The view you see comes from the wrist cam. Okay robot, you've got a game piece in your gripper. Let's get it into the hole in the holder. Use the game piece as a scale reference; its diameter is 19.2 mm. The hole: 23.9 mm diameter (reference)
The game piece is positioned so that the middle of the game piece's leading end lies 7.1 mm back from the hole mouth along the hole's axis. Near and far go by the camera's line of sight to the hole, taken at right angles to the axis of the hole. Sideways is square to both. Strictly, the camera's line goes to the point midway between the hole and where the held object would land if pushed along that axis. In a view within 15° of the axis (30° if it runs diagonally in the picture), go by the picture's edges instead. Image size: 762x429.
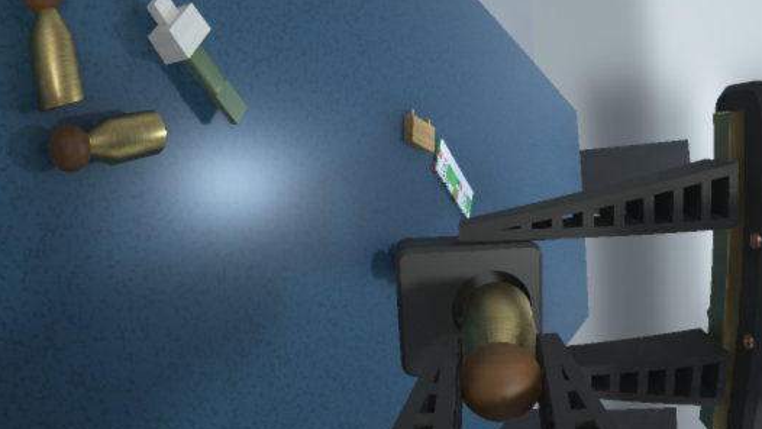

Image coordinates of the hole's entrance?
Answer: [492, 308]
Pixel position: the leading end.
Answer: [496, 313]
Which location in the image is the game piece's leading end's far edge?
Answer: [512, 339]
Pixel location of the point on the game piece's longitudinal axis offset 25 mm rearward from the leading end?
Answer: [498, 347]
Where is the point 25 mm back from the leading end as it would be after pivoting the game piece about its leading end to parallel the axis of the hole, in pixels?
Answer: [517, 346]
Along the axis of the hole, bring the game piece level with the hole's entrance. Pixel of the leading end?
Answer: [492, 305]
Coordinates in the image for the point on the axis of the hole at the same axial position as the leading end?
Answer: [496, 316]
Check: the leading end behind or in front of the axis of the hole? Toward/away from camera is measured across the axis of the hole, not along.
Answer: In front
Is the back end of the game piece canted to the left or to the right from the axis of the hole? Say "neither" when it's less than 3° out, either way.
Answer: Left
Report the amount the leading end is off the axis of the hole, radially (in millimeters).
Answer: 1
